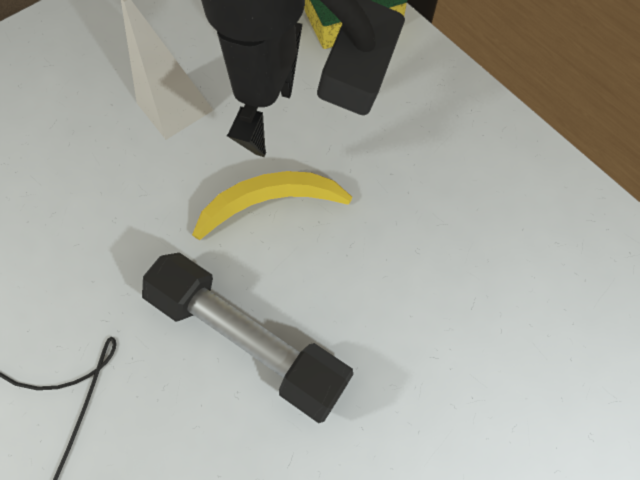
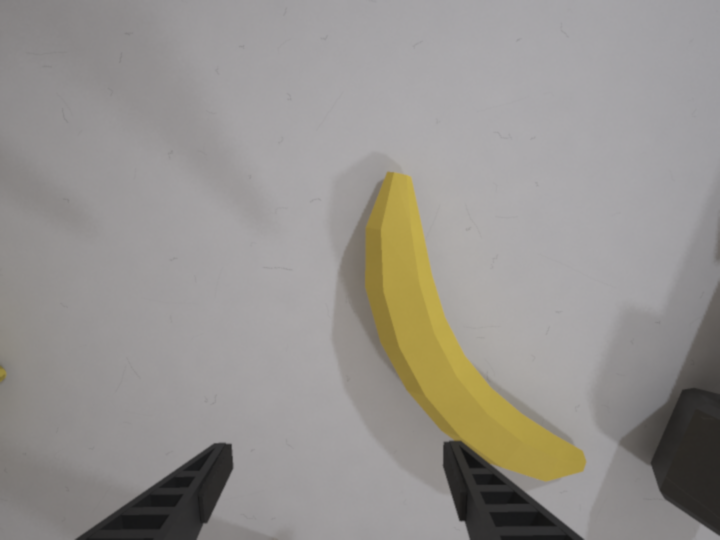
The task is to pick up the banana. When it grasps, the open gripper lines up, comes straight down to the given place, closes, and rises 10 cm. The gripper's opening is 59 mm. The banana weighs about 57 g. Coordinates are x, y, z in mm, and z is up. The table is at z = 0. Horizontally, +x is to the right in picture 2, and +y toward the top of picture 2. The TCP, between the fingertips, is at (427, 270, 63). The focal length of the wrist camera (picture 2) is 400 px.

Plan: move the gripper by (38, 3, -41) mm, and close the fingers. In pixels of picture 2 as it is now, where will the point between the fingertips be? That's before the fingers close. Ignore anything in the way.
(444, 377)

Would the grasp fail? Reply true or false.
true

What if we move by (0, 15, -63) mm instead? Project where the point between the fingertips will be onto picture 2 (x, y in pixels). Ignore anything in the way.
(346, 329)

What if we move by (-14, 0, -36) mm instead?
(305, 393)
